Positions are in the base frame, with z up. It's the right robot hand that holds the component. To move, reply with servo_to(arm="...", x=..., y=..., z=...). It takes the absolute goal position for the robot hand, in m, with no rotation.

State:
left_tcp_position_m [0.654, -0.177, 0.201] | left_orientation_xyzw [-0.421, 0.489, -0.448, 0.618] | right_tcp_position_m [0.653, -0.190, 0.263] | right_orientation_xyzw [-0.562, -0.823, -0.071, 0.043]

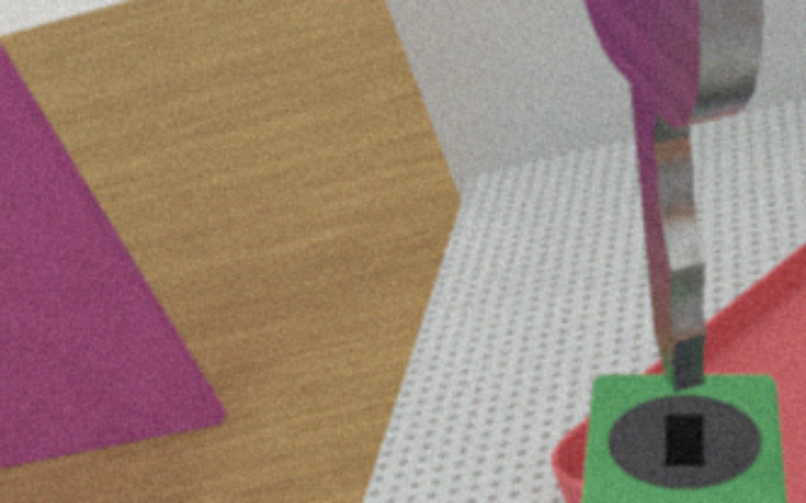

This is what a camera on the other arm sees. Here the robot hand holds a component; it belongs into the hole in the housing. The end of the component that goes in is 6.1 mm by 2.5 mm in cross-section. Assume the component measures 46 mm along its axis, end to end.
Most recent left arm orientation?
[-0.421, 0.489, -0.448, 0.618]
